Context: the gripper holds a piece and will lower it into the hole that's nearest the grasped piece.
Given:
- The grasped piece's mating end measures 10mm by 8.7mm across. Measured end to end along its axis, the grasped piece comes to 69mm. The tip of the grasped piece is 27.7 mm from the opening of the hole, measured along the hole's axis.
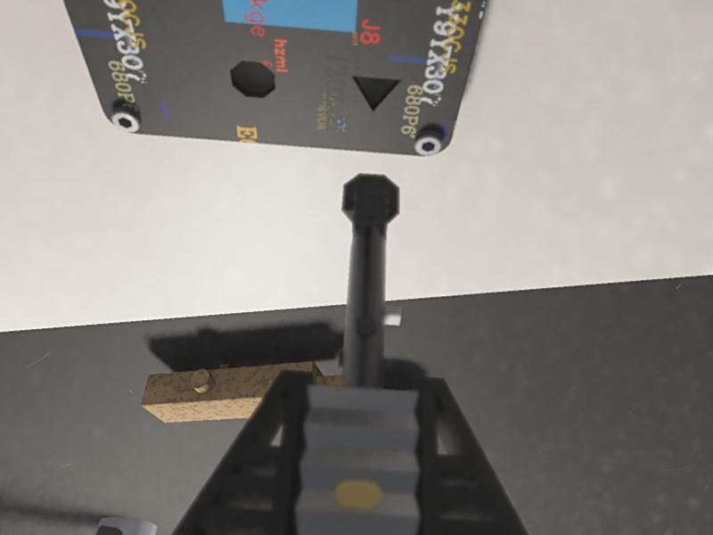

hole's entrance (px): (375, 89)
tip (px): (371, 178)
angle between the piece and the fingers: 0°
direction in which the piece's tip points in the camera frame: [0.05, -0.82, 0.57]
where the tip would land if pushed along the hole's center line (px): (376, 82)
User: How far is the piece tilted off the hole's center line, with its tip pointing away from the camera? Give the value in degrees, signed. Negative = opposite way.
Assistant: 0
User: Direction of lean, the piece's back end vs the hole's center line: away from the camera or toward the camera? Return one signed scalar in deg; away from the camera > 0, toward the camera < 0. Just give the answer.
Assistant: 0
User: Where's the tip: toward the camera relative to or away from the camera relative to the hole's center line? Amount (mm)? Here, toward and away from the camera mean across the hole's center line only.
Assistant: toward, 2 mm
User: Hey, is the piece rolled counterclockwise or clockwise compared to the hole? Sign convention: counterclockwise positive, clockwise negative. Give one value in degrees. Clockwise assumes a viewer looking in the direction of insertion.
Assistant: 2
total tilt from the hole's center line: 0°
